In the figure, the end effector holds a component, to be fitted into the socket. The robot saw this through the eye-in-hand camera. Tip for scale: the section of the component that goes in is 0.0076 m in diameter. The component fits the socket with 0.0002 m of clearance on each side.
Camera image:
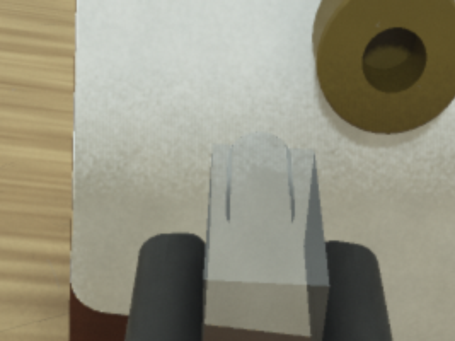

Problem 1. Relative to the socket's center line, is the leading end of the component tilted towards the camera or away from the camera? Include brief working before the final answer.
Leading end at [259, 160]
30 mm back along its center line: [261, 314]
If it were straight, that would be at [264, 301]
The difference has a component of 12.7 px away from the camera
At about 9.08 px/mm, that's 12.7 / 9.08 = 1.4 mm
Its rear end leans asin(1.4 / 30) = 3° that way, so its leading end points towards the camera
Final answer: Towards

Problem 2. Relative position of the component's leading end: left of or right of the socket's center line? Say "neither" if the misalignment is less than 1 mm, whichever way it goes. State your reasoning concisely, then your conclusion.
Leading end at [259, 160], socket at [394, 61]
Gap along the axis ≈ 12.4 mm
Pushed straight in, it lands at [257, 118]
Its miss has a component of 144.6 px left
Scale that way ≈ 7.99 px/mm
Offset = 144.6 / 7.99 = 18.1 mm
Final answer: Left

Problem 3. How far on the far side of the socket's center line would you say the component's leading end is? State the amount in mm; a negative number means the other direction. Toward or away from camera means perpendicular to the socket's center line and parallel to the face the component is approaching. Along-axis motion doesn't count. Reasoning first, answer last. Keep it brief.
Leading end at [259, 160], socket at [394, 61]
Gap along the axis ≈ 12.4 mm
Pushed straight in, it lands at [257, 118]
Its miss has a component of 24.7 px away from the camera
Scale that way ≈ 7.8 px/mm
Offset = 24.7 / 7.8 = 3.2 mm
Final answer: 3.2

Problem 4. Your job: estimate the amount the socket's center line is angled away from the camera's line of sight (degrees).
21

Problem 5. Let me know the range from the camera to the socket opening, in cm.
12.0 cm

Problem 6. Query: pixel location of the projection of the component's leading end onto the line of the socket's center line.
[408, 99]
